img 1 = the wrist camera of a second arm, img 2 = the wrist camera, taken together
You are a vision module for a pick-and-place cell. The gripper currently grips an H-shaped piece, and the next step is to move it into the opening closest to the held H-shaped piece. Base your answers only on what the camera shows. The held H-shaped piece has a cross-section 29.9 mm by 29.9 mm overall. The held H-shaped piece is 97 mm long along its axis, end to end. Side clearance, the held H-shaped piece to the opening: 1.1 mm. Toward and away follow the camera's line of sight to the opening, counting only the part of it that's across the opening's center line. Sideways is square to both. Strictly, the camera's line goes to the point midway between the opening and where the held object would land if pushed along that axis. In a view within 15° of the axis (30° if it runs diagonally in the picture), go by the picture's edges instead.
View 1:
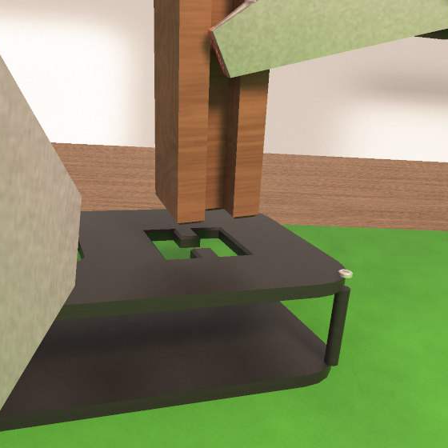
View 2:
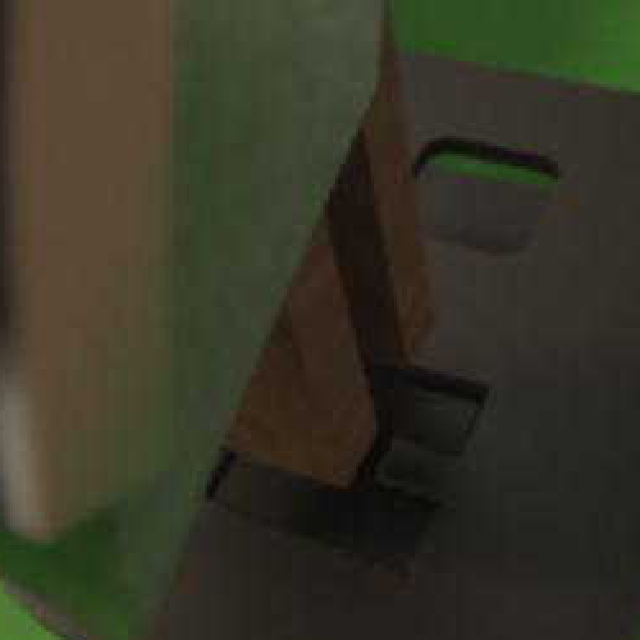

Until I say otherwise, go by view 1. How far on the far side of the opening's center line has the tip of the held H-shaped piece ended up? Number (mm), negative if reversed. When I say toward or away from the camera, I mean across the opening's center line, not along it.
-4.2
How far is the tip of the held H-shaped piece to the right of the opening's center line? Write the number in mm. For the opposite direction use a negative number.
2.4
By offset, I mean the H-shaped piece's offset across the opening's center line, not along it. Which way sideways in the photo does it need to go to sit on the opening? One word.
left
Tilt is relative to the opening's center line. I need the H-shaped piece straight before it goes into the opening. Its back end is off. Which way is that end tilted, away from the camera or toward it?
Toward the camera.
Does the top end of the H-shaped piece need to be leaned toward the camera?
No
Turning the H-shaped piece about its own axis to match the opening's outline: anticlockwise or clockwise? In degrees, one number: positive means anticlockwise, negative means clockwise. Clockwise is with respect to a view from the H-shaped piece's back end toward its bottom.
0
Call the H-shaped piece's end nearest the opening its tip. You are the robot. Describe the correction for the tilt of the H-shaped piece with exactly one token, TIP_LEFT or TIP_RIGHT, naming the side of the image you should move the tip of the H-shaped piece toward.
TIP_LEFT
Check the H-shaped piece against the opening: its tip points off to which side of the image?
Right
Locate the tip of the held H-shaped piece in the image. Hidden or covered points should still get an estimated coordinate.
(204, 206)
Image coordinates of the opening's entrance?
(195, 241)
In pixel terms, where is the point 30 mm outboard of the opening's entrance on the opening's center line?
(201, 165)
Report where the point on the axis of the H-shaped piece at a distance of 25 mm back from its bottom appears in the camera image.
(206, 140)
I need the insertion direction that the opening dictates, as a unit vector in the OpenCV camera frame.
[-0.06, 0.95, 0.30]
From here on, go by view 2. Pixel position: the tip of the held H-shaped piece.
(295, 378)
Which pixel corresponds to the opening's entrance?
(344, 442)
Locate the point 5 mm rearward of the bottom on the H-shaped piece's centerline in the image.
(287, 353)
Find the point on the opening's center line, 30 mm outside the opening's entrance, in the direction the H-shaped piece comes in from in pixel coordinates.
(312, 317)
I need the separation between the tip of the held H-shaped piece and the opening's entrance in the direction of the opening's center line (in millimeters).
15.4
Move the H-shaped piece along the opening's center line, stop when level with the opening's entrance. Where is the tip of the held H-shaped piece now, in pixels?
(313, 436)
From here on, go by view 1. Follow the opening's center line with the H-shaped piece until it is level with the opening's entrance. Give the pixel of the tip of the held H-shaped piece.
(201, 245)
